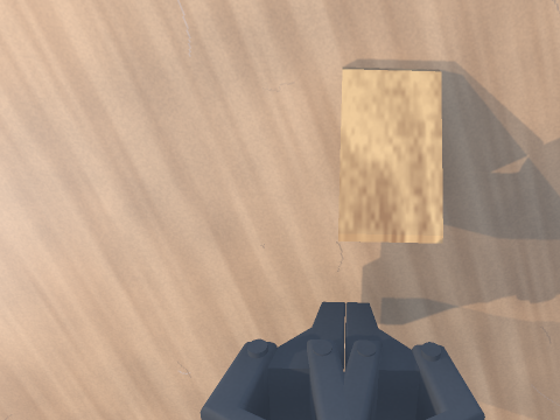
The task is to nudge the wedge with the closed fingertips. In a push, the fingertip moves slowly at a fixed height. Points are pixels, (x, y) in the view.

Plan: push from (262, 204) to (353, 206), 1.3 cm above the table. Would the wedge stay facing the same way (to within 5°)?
No.
